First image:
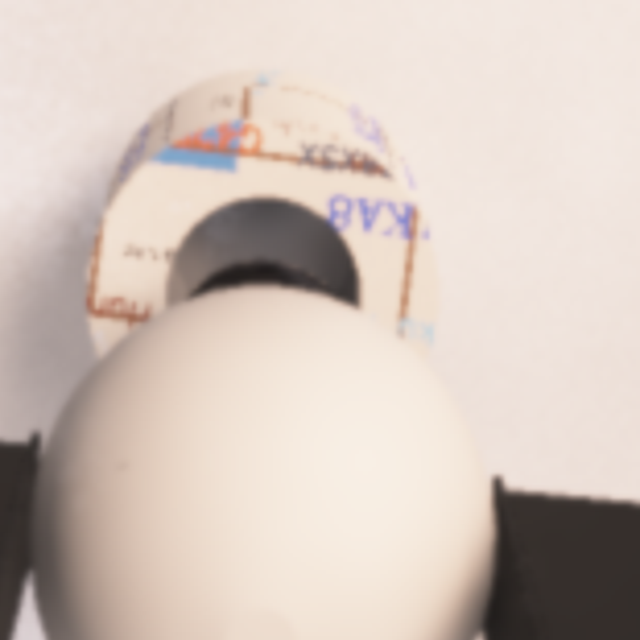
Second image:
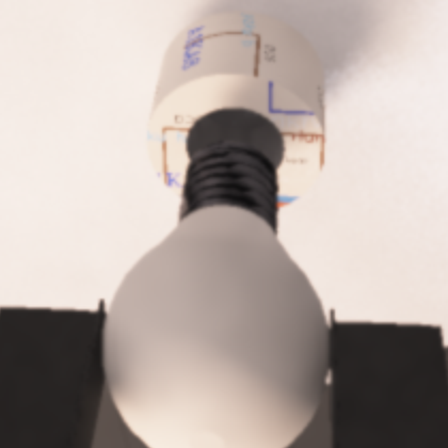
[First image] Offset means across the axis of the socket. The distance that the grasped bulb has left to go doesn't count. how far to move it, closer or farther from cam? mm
closer, 1.3 mm
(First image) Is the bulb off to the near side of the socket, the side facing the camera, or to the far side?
far
